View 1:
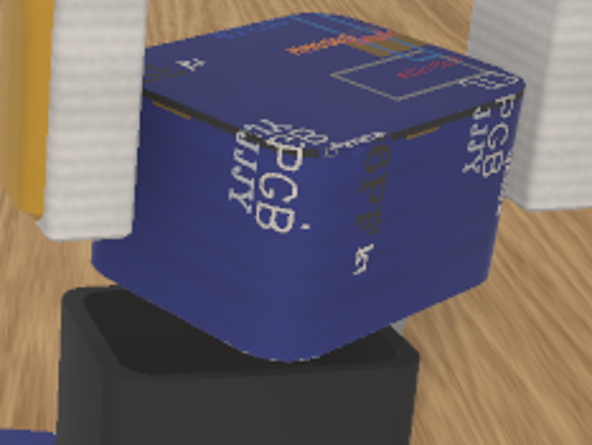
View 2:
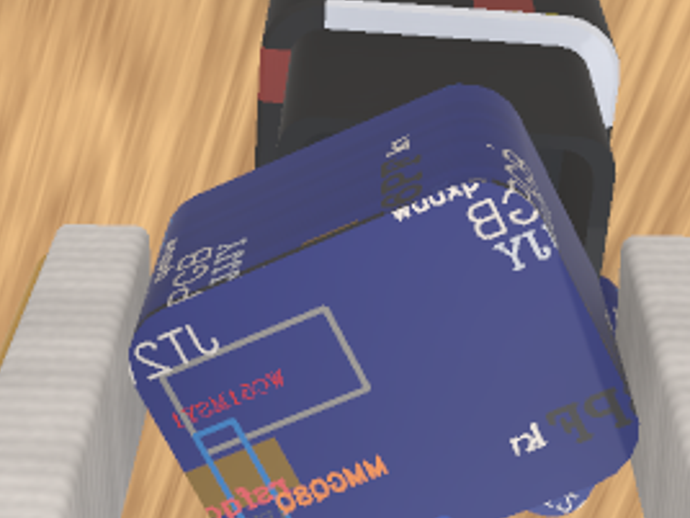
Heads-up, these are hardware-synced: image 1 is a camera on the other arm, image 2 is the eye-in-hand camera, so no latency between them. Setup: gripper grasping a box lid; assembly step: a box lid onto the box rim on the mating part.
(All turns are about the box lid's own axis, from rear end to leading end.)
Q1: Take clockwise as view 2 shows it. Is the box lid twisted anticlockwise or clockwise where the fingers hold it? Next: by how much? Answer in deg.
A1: Anticlockwise, 26°
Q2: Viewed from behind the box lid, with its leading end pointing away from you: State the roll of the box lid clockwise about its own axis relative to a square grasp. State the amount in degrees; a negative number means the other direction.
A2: -26
